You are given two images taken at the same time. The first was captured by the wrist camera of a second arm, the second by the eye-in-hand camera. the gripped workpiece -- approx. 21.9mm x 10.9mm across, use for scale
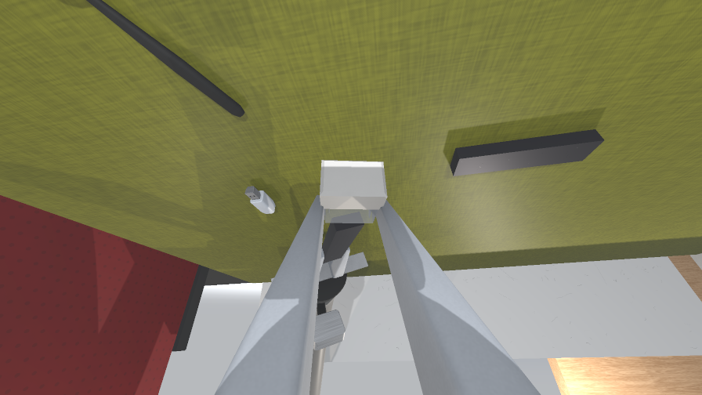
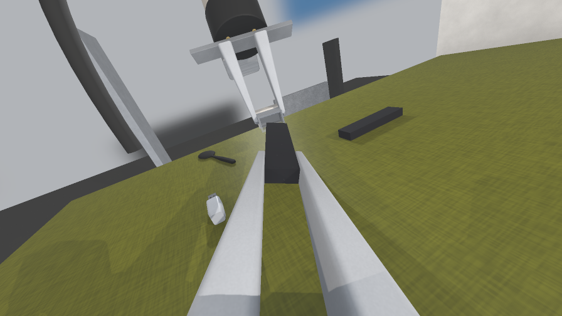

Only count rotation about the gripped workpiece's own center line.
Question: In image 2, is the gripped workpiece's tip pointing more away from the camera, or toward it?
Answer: away
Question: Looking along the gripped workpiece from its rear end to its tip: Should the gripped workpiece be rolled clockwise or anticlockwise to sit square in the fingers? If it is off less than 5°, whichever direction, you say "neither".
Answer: neither
